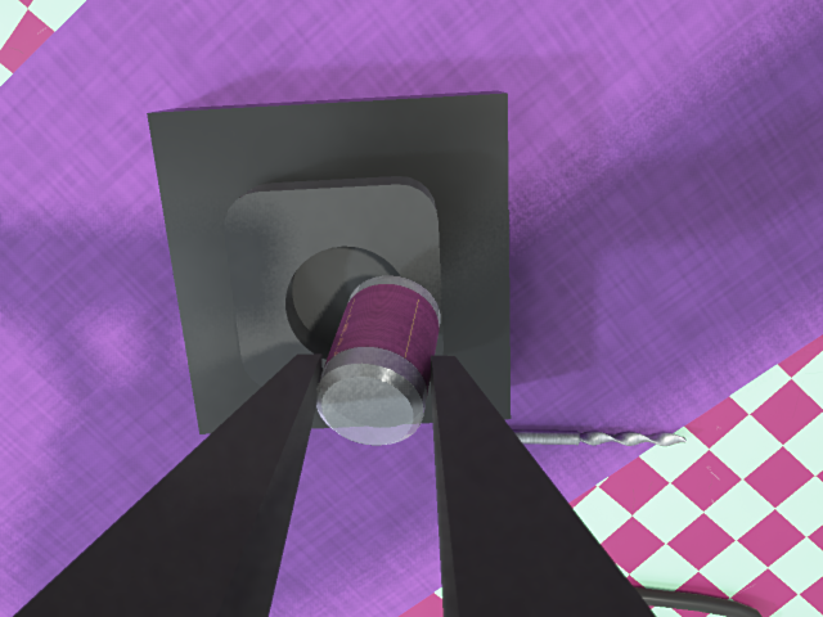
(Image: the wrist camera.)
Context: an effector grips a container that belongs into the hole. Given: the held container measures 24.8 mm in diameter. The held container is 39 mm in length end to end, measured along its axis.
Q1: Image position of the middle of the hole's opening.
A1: x=347, y=306
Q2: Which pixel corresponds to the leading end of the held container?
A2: x=394, y=310
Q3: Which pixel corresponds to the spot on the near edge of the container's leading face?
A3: x=399, y=278
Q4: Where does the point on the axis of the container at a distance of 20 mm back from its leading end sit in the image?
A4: x=381, y=358
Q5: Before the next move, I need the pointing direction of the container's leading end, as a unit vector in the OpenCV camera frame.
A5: [0.14, -0.58, 0.80]
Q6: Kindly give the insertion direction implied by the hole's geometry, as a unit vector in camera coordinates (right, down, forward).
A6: [0.00, -0.32, 0.95]
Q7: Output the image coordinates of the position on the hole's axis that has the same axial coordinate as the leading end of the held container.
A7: x=345, y=316
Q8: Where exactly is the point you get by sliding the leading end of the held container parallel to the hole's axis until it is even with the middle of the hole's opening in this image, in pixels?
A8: x=395, y=301
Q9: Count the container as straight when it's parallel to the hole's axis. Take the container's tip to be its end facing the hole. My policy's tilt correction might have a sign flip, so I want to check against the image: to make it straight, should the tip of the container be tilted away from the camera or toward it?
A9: The tip should be tilted away from the camera.
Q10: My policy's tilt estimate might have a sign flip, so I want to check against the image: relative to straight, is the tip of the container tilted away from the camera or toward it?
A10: The tip is tilted toward the camera.
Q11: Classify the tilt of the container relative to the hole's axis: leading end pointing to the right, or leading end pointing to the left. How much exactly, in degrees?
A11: 5.3 degrees right
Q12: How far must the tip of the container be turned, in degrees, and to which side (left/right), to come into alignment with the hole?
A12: 5.3 degrees, left
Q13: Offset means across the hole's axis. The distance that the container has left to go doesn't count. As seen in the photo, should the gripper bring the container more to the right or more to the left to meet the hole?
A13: It should bring it more to the left.
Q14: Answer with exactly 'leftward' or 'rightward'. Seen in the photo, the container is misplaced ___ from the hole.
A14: rightward
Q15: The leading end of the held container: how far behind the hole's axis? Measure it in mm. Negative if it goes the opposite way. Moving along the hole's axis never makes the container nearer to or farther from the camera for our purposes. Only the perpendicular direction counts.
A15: -3.6
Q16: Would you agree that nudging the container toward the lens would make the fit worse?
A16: Yes
